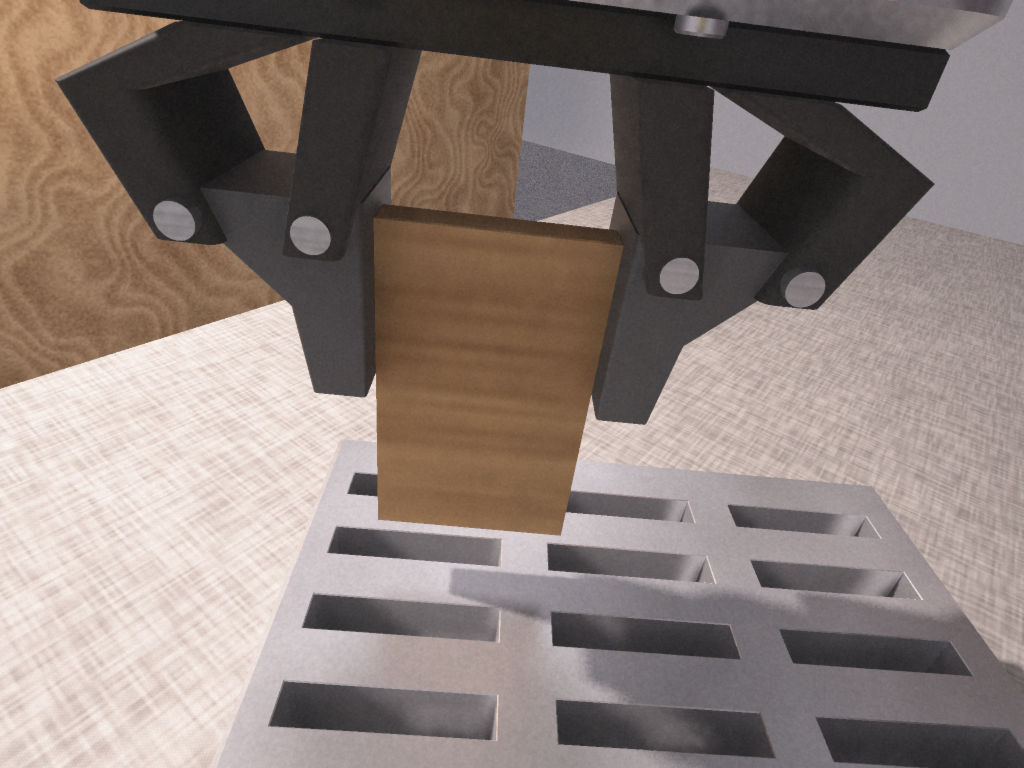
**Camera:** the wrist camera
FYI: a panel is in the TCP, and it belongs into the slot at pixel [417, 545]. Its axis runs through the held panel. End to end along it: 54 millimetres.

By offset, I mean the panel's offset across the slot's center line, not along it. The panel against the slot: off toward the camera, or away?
toward the camera
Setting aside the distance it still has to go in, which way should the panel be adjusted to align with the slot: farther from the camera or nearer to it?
Farther
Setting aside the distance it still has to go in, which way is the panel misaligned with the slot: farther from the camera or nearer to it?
Nearer
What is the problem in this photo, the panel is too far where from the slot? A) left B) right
B
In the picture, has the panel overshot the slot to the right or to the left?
It has overshot to the right.
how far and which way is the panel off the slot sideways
10 mm right
